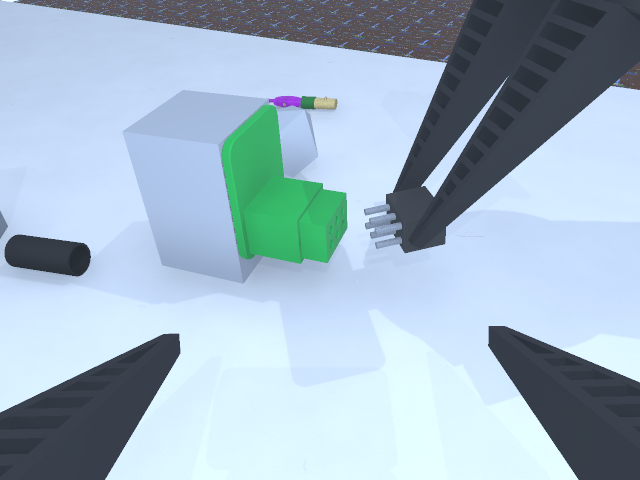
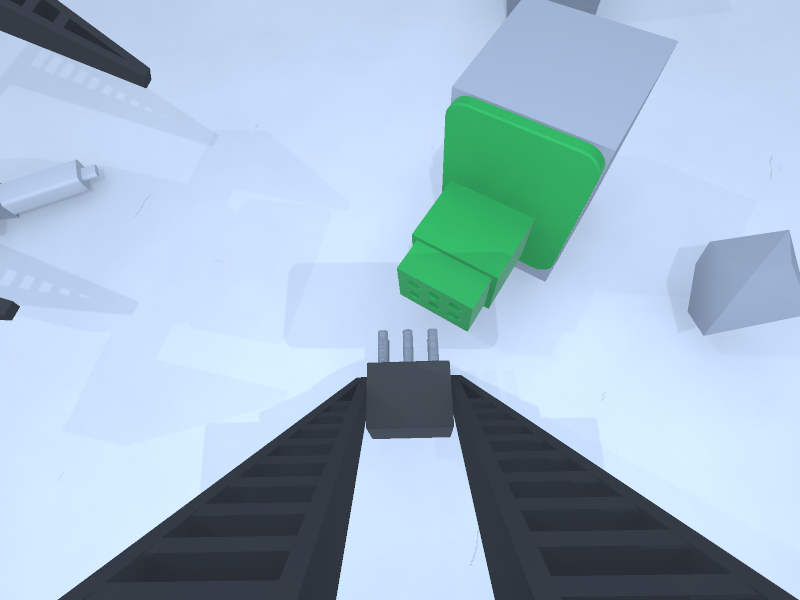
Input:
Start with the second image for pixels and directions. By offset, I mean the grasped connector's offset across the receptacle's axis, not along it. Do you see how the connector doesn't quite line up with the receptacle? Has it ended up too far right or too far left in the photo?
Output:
It's ended up too far left.
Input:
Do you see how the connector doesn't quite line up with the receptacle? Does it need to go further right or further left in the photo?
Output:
It needs to go further right.
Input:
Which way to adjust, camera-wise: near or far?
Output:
Far.
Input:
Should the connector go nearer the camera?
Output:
No
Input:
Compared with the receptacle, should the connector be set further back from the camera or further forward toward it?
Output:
Further back
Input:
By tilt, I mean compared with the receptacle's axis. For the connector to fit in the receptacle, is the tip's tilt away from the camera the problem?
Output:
Yes
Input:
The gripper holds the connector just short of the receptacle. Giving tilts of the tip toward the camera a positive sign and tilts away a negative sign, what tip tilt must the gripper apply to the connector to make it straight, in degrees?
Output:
+12°
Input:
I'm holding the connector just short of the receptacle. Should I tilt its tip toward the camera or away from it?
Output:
Toward the camera.
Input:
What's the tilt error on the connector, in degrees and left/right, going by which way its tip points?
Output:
32° left
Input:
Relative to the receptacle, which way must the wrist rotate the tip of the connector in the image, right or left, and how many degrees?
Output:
Right, 32 degrees
